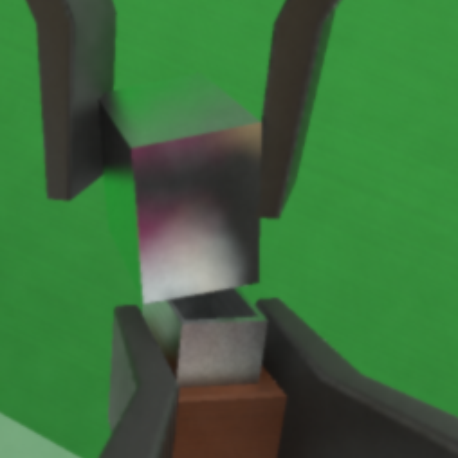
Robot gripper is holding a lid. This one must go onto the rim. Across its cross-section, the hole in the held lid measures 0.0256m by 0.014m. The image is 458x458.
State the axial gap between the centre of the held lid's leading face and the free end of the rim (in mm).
4.0 mm

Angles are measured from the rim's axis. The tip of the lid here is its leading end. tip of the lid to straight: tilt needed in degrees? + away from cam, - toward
-8°

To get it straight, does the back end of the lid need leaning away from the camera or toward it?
Away from the camera

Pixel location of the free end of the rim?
(201, 292)

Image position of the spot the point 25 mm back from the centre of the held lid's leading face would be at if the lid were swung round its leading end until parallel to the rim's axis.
(189, 104)

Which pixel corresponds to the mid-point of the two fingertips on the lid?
(172, 189)

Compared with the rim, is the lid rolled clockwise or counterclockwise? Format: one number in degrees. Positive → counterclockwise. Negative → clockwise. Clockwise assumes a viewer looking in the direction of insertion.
0

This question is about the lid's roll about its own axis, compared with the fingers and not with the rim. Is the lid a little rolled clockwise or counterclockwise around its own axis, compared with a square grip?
counterclockwise

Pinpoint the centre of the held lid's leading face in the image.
(177, 254)

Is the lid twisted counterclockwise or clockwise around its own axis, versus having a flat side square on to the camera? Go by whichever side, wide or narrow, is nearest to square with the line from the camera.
counterclockwise

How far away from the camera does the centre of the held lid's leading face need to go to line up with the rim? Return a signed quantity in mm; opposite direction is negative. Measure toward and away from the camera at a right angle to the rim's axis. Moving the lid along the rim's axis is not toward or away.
-6.5

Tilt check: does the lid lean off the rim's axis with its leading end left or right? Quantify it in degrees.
right, 7°

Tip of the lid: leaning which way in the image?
Right

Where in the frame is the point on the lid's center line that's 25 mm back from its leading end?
(169, 110)

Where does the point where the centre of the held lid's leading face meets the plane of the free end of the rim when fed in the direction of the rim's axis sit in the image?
(175, 276)

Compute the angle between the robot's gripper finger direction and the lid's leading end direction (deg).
10°

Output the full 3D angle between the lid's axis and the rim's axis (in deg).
10°
